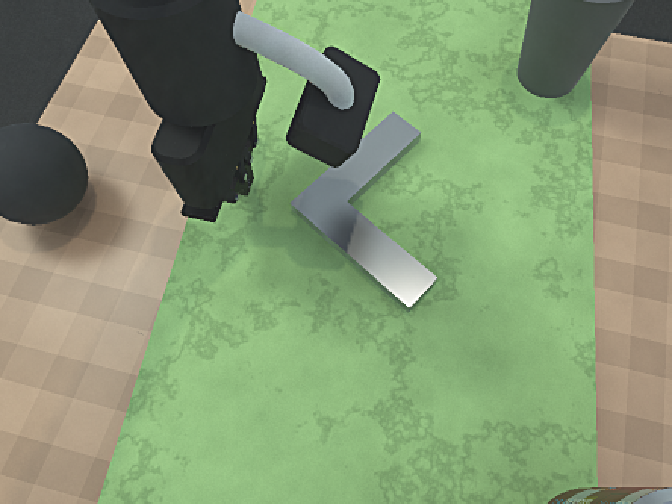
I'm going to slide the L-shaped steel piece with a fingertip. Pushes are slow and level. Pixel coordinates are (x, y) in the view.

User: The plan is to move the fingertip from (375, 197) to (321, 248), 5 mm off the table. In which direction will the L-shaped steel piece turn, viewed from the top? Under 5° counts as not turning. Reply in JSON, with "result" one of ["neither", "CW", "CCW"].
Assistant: {"result": "neither"}
